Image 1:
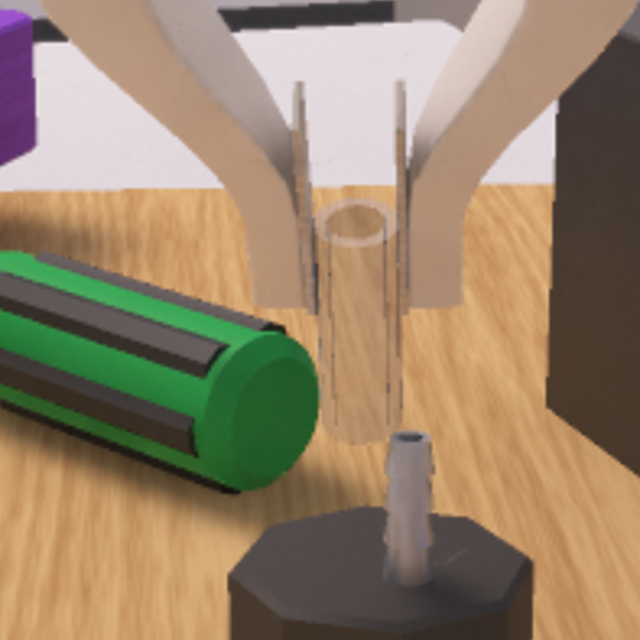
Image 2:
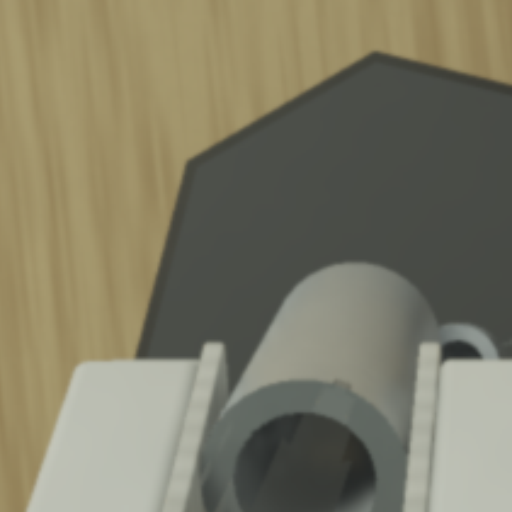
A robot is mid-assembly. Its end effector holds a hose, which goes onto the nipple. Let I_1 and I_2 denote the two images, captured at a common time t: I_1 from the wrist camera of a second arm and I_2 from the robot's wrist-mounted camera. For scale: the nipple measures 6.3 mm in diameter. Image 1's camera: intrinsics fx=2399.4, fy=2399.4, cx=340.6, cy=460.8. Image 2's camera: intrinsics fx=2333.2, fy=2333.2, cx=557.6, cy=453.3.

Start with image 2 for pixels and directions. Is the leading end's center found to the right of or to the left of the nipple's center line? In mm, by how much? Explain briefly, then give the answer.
Leading end at (357, 344), nipple at (457, 366)
Gap along the axis ≈ 1.7 mm
Pushed straight on, it lands at (359, 347)
Its miss has a component of 98.8 px to the left
Scale that way ≈ 16.81 px/mm
Offset = 98.8 / 16.81 = 5.9 mm
=> 5.9 mm left

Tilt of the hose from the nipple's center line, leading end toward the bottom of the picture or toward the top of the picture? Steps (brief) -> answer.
Leading end at (357, 344)
20 mm back along its center line: (324, 430)
If it were straight, that would be at (330, 296)
The difference has a component of 131.8 px toward the bottom of the picture
At about 19.72 px/mm, that's 131.8 / 19.72 = 6.7 mm
Its back end leans asin(6.7 / 20) = 20° that way, so its leading end points toward the top of the picture
=> up

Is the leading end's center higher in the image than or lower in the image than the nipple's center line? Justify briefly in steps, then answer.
Leading end at (357, 344), nipple at (457, 366)
Gap along the axis ≈ 1.7 mm
Pushed straight on, it lands at (359, 347)
Its miss has a component of 18.3 px toward the top of the picture
Scale that way ≈ 16.7 px/mm
Offset = 18.3 / 16.7 = 1.1 mm
=> higher

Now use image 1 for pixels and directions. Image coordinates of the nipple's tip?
(410, 437)

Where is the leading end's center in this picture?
(362, 420)

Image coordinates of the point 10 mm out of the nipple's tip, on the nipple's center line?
(411, 359)

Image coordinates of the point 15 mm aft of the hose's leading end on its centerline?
(359, 322)

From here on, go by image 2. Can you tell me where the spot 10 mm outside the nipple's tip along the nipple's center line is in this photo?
(453, 346)

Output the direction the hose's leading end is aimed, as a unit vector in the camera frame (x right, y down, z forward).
[0.00, -0.26, 0.96]

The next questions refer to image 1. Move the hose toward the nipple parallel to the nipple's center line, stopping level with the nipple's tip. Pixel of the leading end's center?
(362, 433)

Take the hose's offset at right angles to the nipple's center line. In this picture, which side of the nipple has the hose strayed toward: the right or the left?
It has strayed toward the left.
